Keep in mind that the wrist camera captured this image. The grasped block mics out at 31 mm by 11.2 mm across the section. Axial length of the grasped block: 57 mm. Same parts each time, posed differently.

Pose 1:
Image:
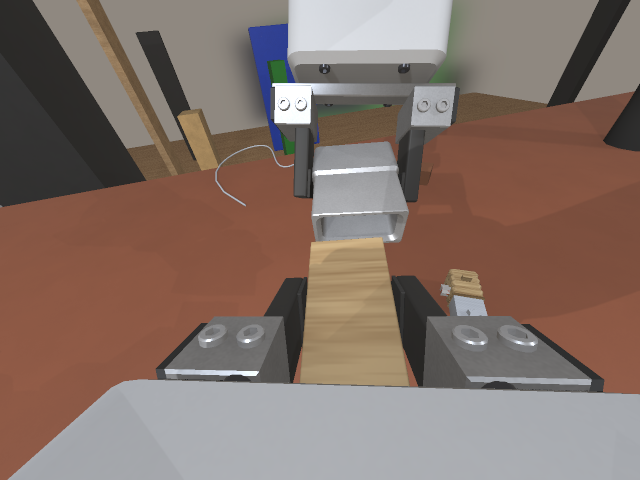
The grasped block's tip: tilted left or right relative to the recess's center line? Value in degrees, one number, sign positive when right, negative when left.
0
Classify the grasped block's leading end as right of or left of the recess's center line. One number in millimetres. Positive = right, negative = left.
-5.8
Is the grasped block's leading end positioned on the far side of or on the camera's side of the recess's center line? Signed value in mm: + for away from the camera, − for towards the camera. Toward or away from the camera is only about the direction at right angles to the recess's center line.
4.2
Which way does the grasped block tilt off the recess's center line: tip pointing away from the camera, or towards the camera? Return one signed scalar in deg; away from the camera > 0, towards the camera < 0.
0
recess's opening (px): (358, 229)

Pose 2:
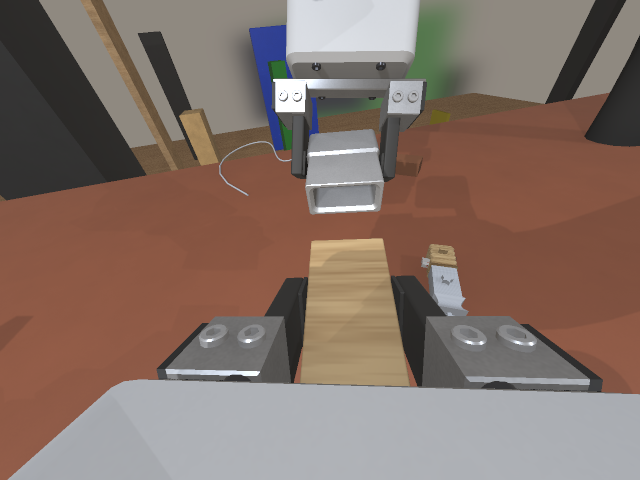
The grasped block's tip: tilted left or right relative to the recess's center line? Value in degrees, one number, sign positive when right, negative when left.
0
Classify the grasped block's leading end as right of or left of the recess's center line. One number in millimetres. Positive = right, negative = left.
0.0
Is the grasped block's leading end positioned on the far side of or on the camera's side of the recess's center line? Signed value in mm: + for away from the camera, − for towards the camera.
0.0
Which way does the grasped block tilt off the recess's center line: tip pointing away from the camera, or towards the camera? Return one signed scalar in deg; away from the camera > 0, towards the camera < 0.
0
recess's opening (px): (344, 199)

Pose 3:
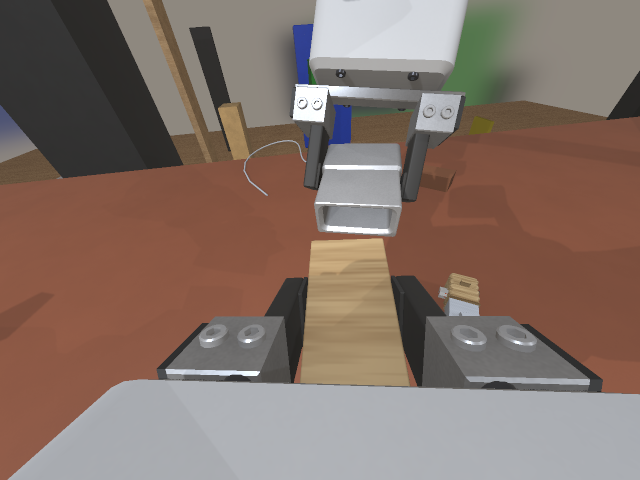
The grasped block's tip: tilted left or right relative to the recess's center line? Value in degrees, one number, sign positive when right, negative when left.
-8
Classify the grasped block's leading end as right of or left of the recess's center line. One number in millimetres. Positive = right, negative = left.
-2.7
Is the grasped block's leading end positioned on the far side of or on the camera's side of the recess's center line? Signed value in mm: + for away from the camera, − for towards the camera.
0.2
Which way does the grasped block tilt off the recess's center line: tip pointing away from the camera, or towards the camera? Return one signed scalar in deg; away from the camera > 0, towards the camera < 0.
0
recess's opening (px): (355, 220)
